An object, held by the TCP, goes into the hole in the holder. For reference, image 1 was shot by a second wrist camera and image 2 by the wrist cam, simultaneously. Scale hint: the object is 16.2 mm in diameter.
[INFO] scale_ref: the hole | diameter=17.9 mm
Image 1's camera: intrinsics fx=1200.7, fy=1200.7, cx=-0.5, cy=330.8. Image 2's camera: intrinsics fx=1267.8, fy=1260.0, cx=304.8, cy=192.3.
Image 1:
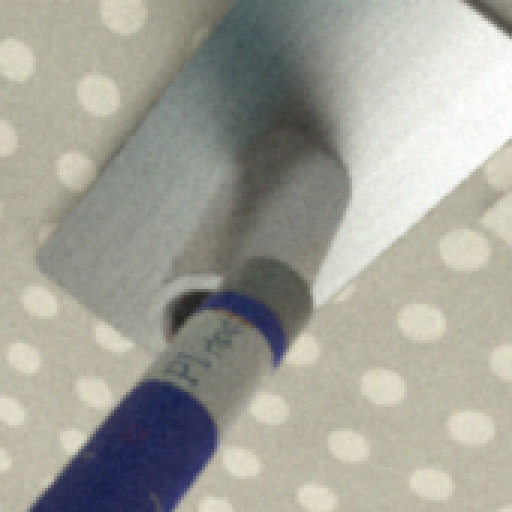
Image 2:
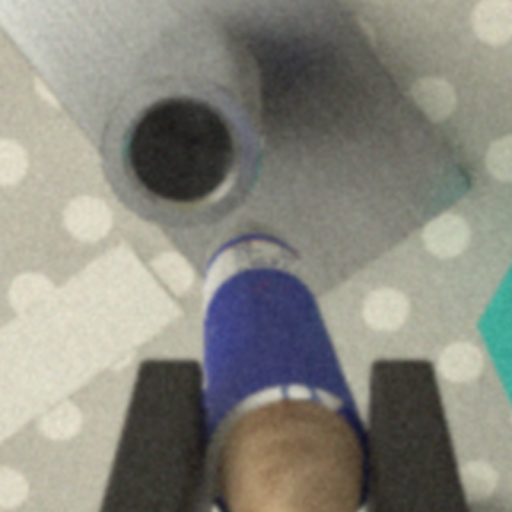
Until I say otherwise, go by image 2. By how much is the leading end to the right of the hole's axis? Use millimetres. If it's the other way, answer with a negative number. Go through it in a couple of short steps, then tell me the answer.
Leading end at [251, 267], hole at [181, 154]
Gap along the axis ≈ 7.7 mm
Pushed straight in, it lands at [252, 252]
Its miss has a component of 81.0 px to the right
Scale that way ≈ 5.82 px/mm
Offset = 81.0 / 5.82 = 13.9 mm
Answer: +13.9
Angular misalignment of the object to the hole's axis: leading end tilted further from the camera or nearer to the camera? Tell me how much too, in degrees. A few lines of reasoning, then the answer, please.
Leading end at [251, 267]
50 mm back along its center line: [266, 345]
If it were straight, that would be at [250, 395]
The difference has a component of 49.9 px nearer to the camera
At about 7.05 px/mm, that's 49.9 / 7.05 = 7.1 mm
Its tail end leans asin(7.1 / 50) = 8° that way, so its leading end points further from the camera
Answer: 8° further
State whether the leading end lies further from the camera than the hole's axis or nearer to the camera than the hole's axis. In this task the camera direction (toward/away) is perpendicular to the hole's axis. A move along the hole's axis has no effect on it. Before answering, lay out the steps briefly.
Image 2: leading end at [251, 267], hole at [181, 154]
Image 1: leading end at [272, 294], hole at [212, 333]
Let g be the gap along the axis, d the offset away from image 2's camera, and s the offset to the right in image 2
s ≈ 13.9 mm
In image 2 it looks 16.0 mm out along the axis: 0.26 g + 0.96 d - 0.12 s = 16.0
In image 1 it looks -10.9 mm out along the axis: 0.64 g - 0.42 d - 0.64 s = -10.9
Solving: g = 7.6 mm, d = 16.3 mm
Answer: further
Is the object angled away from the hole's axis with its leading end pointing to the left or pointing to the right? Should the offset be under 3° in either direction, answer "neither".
neither
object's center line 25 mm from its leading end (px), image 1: [208, 374]
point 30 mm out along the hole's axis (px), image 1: [159, 432]
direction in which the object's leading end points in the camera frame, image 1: [0.55, -0.54, 0.64]
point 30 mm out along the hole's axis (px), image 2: [169, 204]
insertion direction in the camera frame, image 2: [-0.04, -0.28, 0.96]
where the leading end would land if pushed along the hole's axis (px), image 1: [283, 270]
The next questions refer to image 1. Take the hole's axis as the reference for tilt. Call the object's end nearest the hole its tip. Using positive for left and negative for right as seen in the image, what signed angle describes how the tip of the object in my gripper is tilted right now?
-8°
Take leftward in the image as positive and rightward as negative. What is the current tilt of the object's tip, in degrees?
-8°
